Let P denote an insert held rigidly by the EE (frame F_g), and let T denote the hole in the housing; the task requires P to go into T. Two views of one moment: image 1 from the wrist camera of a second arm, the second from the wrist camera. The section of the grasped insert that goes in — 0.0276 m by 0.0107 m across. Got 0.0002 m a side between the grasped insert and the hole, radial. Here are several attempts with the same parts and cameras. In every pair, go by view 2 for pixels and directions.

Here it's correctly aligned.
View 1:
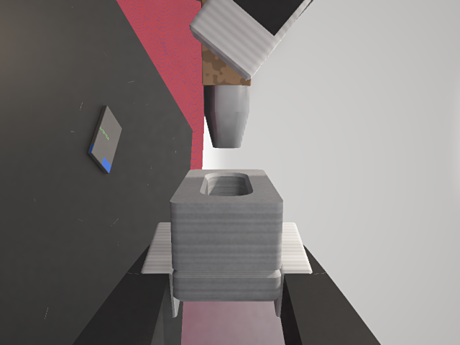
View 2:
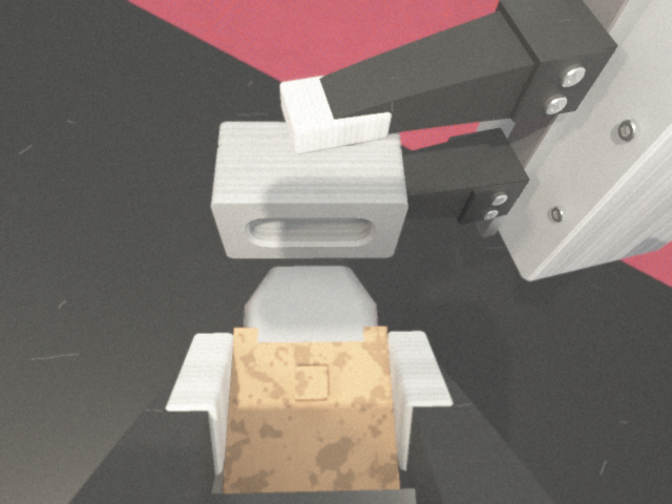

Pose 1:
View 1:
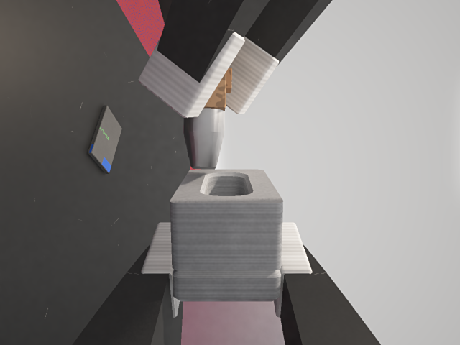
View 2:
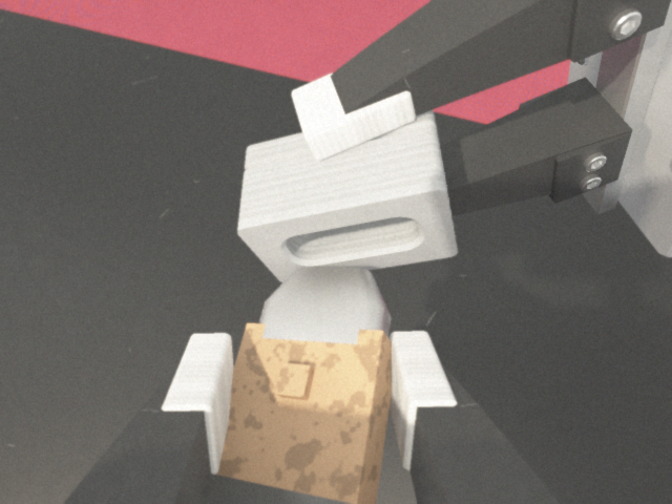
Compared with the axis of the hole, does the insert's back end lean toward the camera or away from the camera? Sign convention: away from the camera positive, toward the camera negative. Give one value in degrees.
3
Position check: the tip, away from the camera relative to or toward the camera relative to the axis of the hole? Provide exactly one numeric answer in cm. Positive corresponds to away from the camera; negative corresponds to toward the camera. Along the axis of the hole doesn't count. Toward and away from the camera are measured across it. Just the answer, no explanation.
0.8
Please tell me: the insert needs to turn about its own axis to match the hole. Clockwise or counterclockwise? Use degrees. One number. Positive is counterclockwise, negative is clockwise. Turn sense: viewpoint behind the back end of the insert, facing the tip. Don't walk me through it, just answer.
-3
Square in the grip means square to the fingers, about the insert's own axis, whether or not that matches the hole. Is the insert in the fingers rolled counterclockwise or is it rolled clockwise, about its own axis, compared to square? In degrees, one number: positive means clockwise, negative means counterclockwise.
-24
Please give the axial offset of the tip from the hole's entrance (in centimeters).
0.3 cm

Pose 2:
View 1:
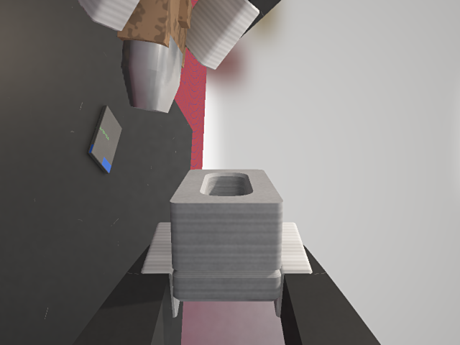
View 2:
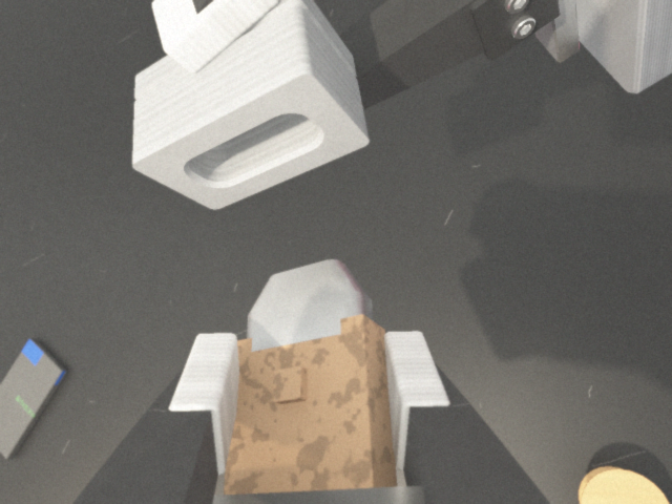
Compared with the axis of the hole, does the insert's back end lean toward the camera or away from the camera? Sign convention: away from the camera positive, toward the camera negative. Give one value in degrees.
-5
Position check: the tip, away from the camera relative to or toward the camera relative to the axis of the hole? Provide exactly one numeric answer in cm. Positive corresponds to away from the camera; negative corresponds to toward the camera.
1.8
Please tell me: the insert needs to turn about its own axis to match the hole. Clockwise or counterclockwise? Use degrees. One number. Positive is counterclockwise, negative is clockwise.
1
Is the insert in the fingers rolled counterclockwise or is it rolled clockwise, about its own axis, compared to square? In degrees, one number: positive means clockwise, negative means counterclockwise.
-31
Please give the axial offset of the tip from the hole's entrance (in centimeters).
1.9 cm

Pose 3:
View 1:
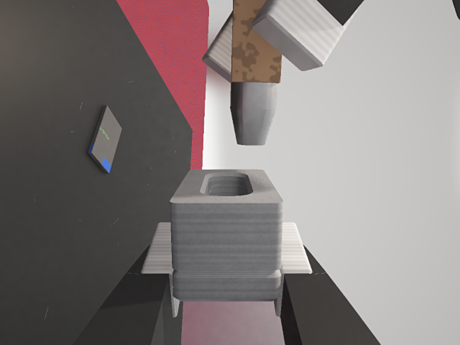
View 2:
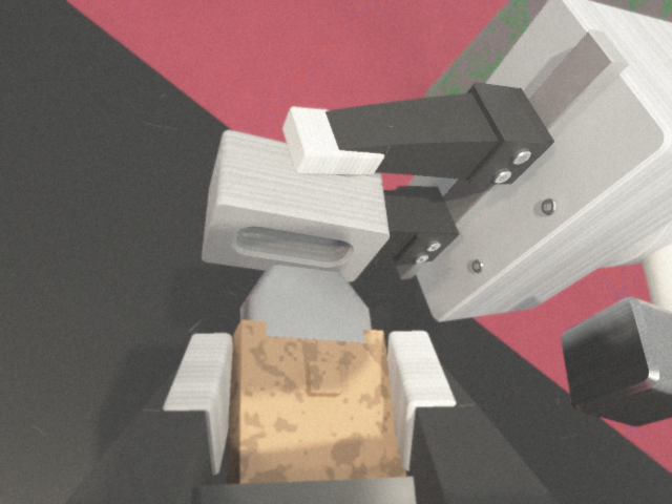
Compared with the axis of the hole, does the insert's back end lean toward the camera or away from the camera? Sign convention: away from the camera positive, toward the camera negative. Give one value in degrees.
-1
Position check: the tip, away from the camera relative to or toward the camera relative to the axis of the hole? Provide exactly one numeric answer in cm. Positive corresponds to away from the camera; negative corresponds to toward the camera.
-0.6
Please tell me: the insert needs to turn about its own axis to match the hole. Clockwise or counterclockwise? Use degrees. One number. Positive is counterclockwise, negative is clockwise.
1
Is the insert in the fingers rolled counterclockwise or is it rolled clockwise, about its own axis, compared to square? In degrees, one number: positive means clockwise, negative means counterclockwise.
20
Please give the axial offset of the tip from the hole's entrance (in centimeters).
1.1 cm

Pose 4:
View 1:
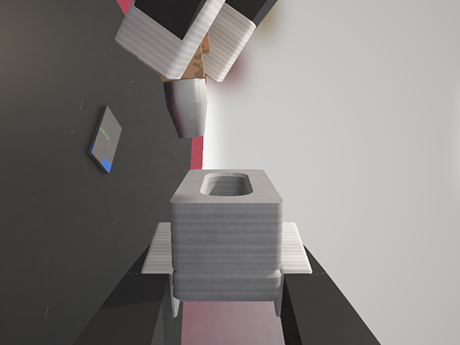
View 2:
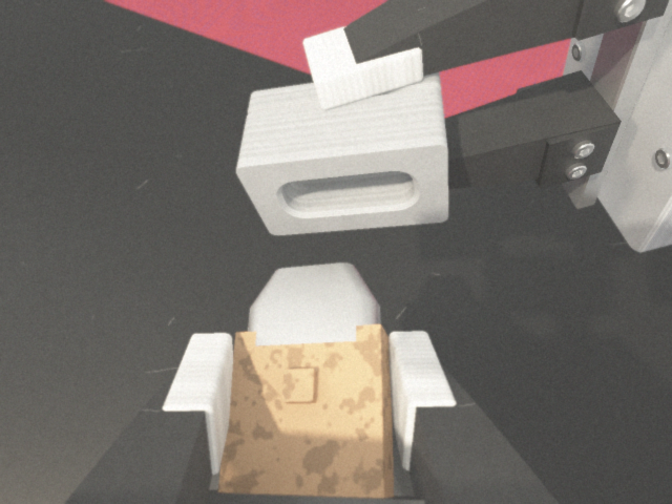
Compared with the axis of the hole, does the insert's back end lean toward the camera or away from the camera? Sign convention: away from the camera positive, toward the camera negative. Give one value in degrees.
6
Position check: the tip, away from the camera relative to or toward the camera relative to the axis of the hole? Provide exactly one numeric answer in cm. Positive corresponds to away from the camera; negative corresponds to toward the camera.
1.2
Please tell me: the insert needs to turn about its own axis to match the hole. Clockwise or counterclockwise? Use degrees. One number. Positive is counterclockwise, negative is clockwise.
-4
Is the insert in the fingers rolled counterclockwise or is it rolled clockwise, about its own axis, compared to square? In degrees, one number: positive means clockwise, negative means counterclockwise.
-18
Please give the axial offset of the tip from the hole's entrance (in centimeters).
1.2 cm
